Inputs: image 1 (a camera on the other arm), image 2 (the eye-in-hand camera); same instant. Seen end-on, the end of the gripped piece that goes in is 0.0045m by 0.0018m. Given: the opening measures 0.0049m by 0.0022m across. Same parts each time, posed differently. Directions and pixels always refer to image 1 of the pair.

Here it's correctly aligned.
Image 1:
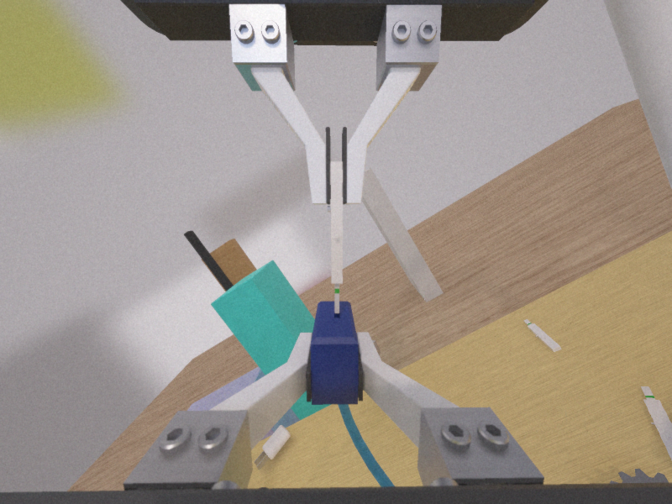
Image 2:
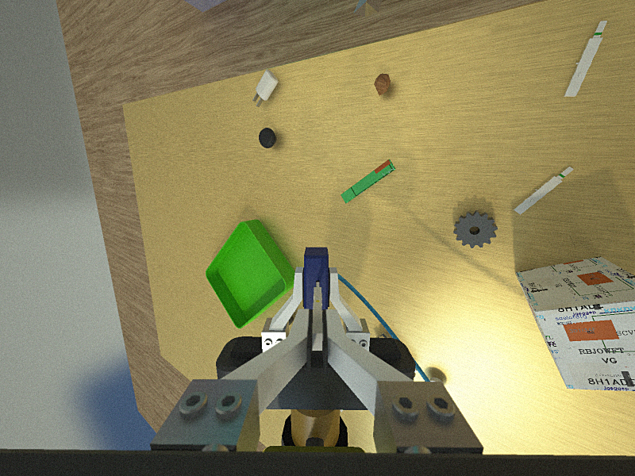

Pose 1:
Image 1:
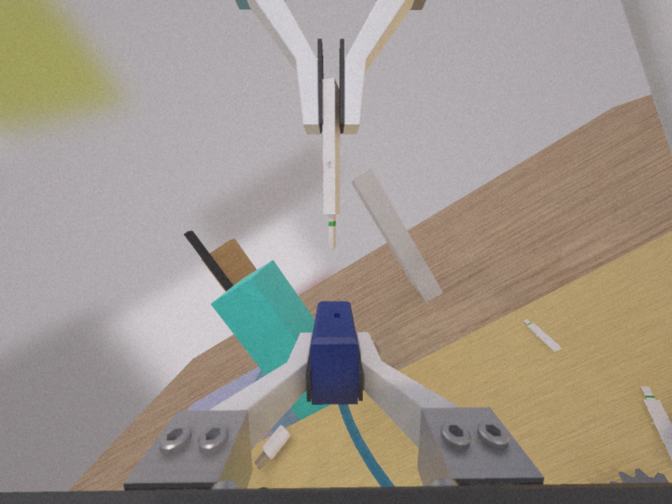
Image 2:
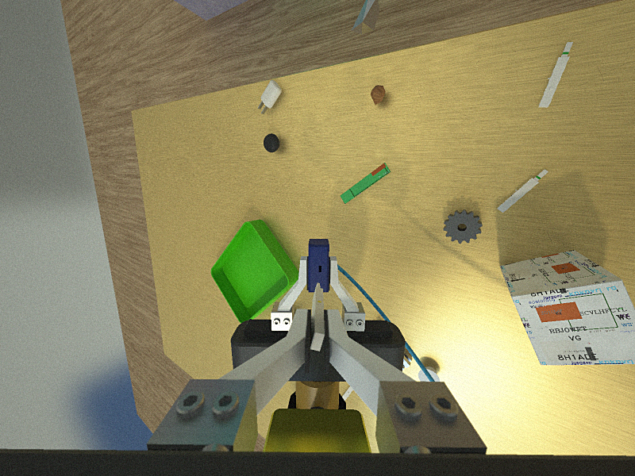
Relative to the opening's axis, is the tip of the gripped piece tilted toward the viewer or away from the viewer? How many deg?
0°
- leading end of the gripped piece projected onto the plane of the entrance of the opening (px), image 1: (332, 317)

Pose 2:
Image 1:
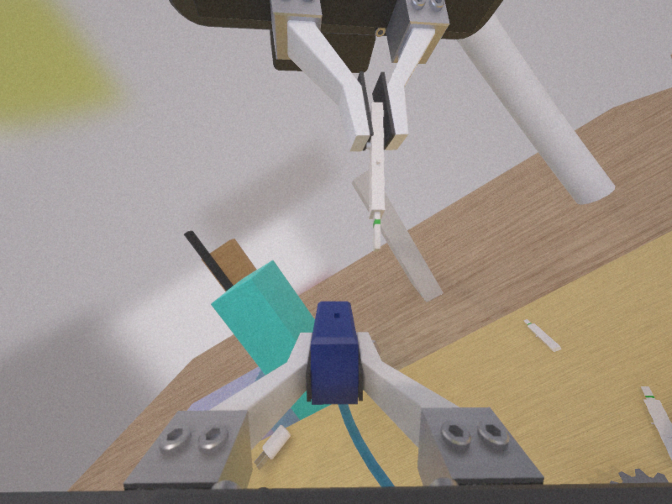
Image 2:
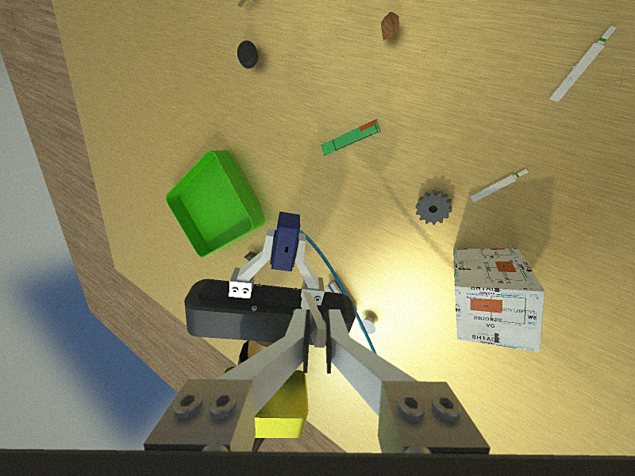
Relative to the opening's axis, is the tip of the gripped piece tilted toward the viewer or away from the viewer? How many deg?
toward, 23°
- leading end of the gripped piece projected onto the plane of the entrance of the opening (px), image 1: (375, 329)

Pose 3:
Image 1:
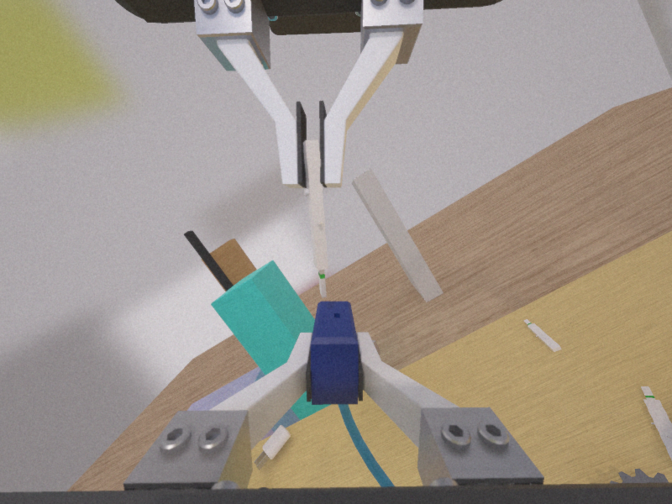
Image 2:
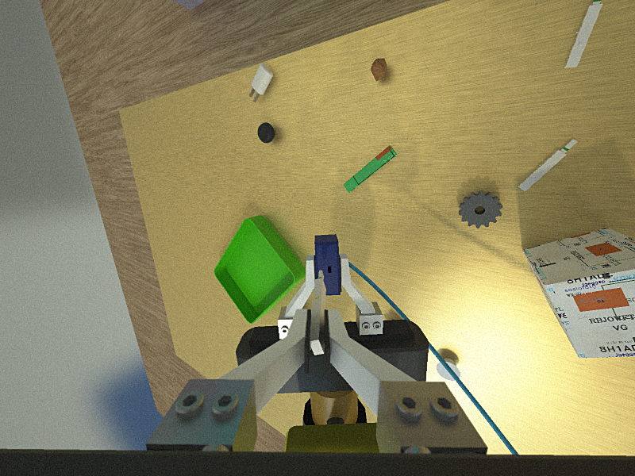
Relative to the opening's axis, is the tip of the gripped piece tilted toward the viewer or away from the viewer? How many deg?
away, 10°
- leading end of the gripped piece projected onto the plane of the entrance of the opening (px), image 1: (323, 314)

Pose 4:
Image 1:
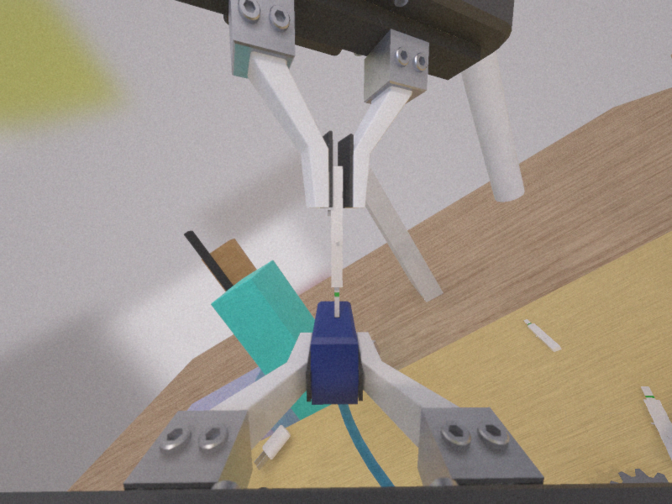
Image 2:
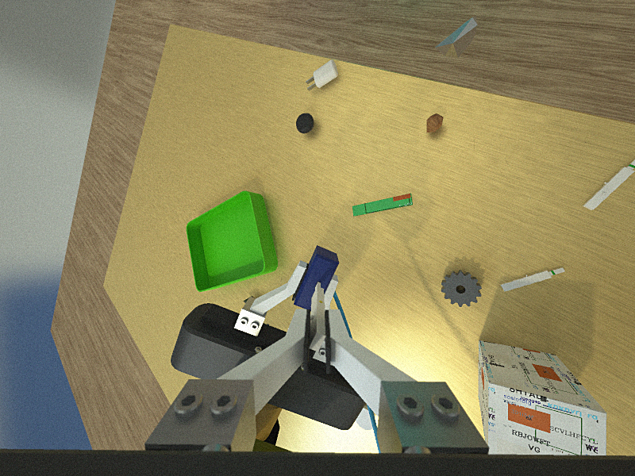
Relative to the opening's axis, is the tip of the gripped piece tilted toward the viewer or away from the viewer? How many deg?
0°
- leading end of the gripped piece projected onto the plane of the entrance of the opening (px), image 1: (336, 315)
